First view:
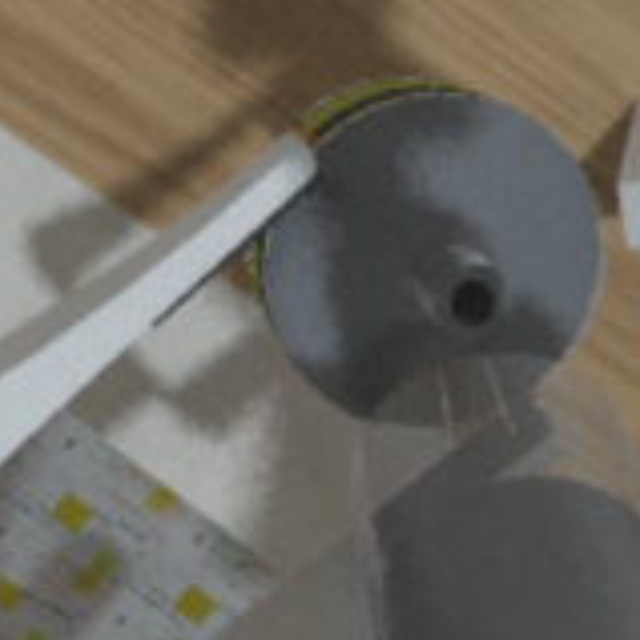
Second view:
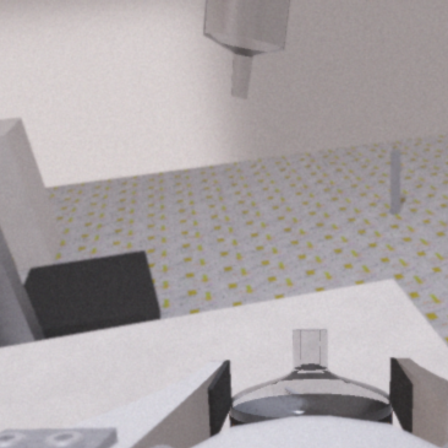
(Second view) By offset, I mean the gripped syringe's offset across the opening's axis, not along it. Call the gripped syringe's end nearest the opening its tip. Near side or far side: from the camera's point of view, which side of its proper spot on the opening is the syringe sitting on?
Near side
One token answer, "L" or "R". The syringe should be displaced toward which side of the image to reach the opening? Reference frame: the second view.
R
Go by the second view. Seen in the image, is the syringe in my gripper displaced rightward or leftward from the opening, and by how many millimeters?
Leftward, 20 mm
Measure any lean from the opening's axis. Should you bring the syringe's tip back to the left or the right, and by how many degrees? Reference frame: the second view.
The right, 8.5°
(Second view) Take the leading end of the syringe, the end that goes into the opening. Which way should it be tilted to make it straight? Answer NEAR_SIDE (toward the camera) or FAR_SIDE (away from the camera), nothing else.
NEAR_SIDE
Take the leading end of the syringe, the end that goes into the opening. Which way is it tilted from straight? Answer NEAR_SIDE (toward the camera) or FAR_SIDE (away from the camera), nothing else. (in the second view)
FAR_SIDE
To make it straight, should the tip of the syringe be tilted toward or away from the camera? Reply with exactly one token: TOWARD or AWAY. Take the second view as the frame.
TOWARD
